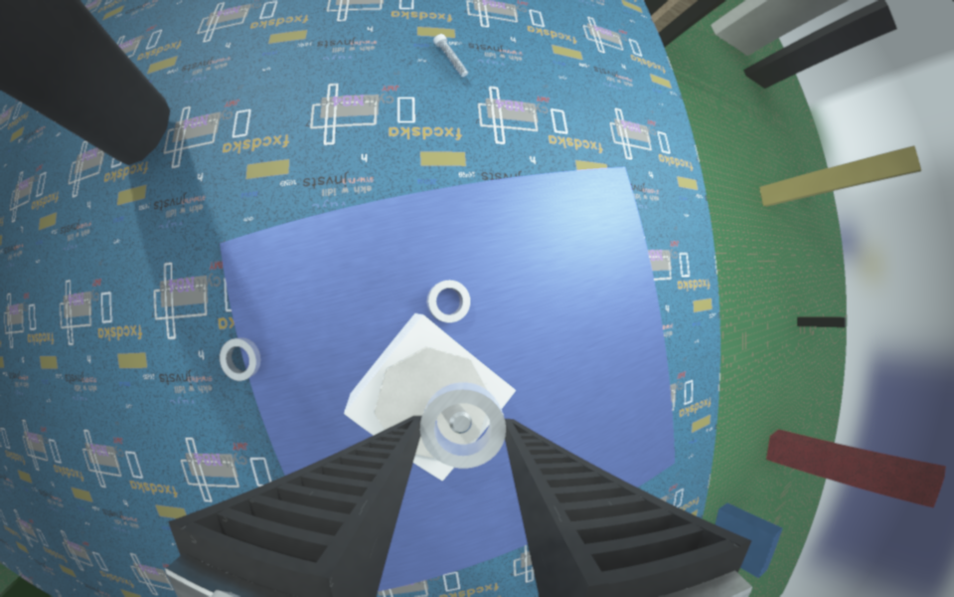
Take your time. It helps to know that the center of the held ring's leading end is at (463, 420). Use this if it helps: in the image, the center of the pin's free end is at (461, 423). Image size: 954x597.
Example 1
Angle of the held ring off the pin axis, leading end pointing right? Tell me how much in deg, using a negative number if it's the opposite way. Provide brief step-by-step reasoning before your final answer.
Leading end at (463, 420)
10 mm back along its center line: (462, 428)
If it were straight, that would be at (469, 428)
The difference has a component of 6.1 px left
At about 2.51 px/mm, that's 6.1 / 2.51 = 2.4 mm
Its rear end leans asin(2.4 / 10) = 14° that way, so its leading end points right
Answer: 14
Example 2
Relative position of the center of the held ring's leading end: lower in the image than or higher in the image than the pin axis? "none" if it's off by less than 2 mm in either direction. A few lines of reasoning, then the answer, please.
Leading end at (463, 420), pin at (461, 423)
Gap along the axis ≈ 35.9 mm
Pushed straight on, it lands at (446, 399)
Its miss has a component of 25.7 px toward the top of the picture
Scale that way ≈ 1.82 px/mm
Offset = 25.7 / 1.82 = 14.1 mm
Answer: higher
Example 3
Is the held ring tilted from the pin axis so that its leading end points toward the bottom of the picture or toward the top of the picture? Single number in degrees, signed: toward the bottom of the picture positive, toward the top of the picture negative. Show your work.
Leading end at (463, 420)
10 mm back along its center line: (462, 428)
If it were straight, that would be at (469, 428)
The difference has a component of 0.1 px toward the bottom of the picture
At about 2.37 px/mm, that's 0.1 / 2.37 = 0.0 mm
Its rear end leans asin(0.0 / 10) = 0° that way
Answer: 0
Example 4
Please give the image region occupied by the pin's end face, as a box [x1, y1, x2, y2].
[453, 415, 470, 431]
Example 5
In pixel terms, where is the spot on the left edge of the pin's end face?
(453, 424)
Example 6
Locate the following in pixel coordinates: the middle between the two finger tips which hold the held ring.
(463, 423)
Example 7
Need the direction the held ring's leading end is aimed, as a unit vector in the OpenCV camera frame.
[-0.02, 0.02, 1.00]
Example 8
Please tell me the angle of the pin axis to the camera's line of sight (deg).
23
